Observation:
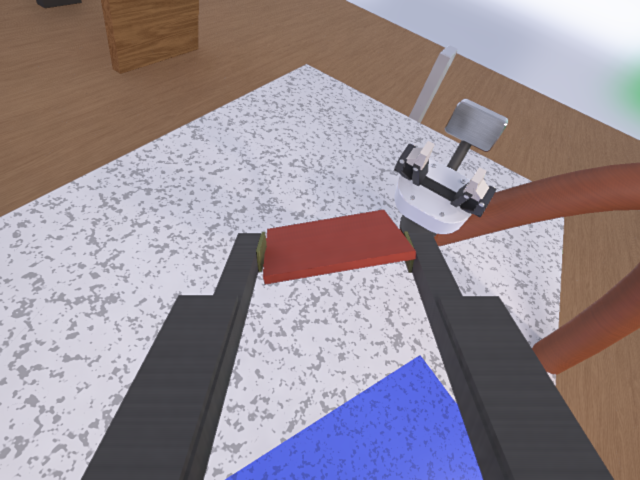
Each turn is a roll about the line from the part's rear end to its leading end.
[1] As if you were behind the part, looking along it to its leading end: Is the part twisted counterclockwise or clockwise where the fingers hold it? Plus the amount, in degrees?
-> Counterclockwise, 7.8 degrees
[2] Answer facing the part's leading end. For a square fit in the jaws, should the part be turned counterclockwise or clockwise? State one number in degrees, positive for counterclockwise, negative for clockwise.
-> 7.8
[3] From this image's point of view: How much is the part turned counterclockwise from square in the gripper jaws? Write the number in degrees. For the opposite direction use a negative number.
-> 7.8
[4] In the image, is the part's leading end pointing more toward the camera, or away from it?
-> Away
